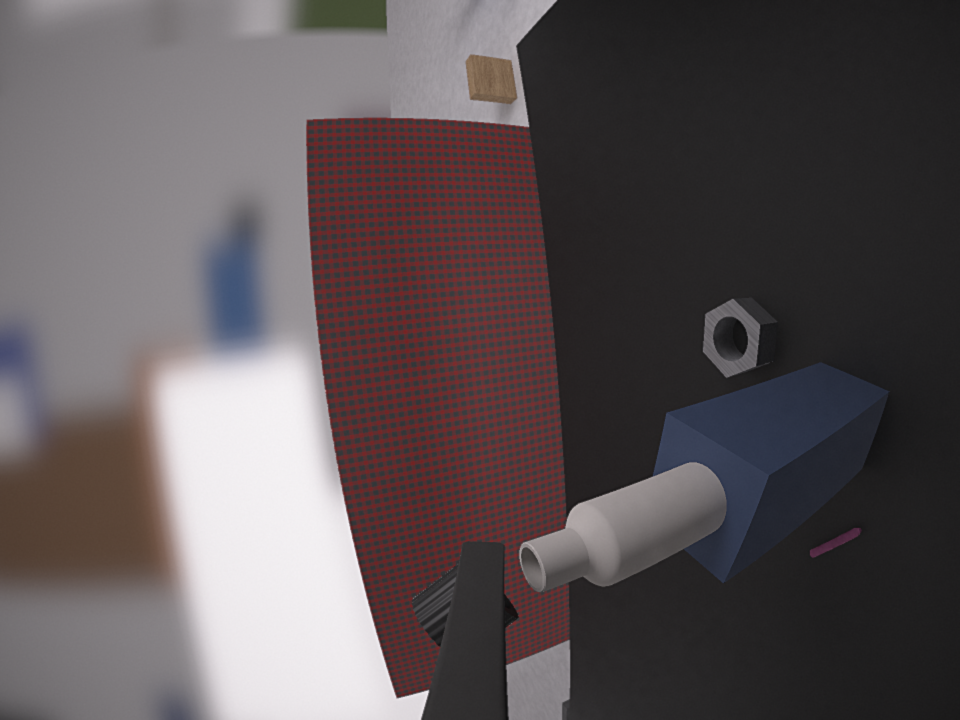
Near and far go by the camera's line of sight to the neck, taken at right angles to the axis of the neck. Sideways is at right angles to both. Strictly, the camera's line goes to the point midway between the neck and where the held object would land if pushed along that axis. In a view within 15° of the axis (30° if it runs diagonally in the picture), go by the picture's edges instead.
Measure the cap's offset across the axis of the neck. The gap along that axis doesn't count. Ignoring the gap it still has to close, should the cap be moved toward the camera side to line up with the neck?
Yes

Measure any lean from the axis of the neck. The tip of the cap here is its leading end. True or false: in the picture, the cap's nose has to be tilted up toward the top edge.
False

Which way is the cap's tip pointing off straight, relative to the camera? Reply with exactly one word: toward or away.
toward

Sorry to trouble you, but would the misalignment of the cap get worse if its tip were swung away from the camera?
No

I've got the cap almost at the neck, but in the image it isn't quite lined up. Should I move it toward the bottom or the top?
top
